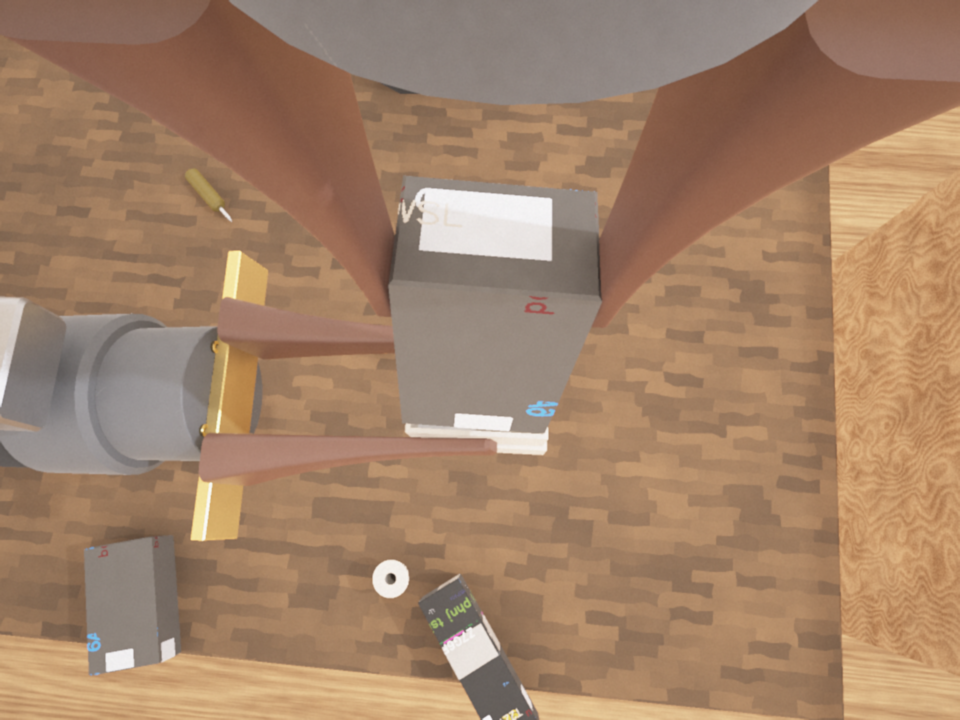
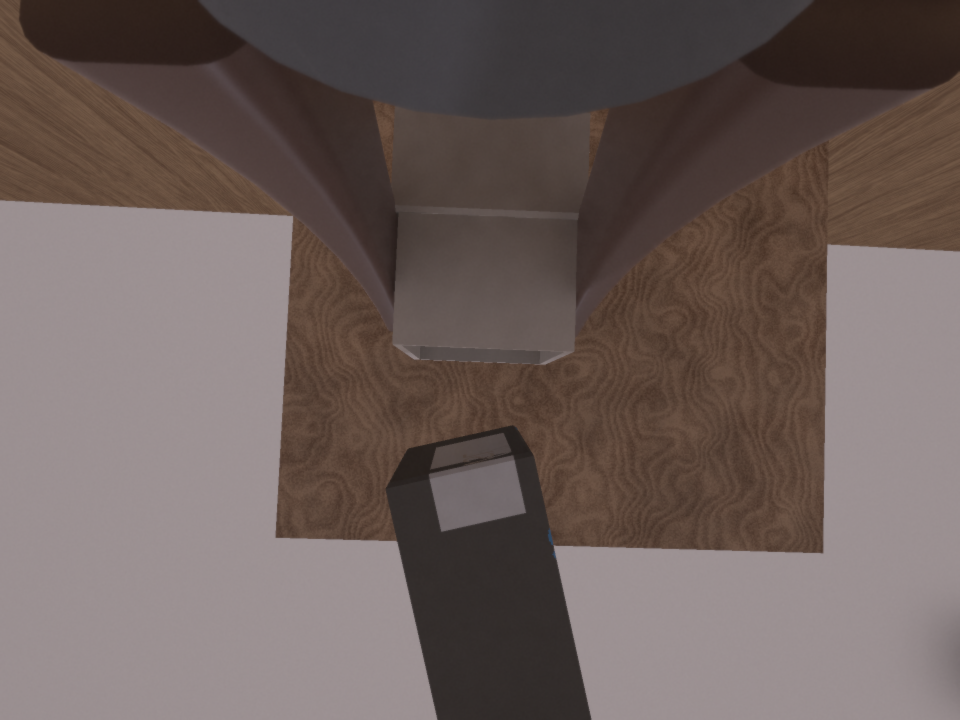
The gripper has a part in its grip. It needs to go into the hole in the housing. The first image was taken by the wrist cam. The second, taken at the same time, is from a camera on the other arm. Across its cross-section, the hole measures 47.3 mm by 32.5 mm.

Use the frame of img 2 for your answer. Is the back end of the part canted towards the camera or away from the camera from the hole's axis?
Away
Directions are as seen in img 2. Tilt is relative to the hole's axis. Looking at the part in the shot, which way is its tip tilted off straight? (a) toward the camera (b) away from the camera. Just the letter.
a
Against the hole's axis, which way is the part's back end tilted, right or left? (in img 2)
Right
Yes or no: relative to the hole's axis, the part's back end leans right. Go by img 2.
Yes
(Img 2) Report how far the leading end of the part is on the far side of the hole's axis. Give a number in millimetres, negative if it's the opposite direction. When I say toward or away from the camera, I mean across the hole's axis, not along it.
0.0
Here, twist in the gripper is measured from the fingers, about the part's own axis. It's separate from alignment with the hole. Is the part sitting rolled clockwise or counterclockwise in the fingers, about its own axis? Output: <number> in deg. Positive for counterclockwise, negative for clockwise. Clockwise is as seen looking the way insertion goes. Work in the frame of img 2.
0
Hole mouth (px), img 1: (478, 386)
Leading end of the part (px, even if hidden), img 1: (476, 386)
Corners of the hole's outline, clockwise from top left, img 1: (416, 339), (546, 345), (543, 434), (410, 427)
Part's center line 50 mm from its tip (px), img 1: (488, 304)
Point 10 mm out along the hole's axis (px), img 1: (478, 380)
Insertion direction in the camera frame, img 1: [0.03, 0.22, 0.97]
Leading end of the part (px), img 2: (459, 449)
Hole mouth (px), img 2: (481, 356)
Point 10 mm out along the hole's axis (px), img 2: (479, 398)
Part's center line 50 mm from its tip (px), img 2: (505, 657)
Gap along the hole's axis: 22.0 mm
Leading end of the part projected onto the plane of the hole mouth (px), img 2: (463, 355)
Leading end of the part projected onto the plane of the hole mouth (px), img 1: (478, 397)
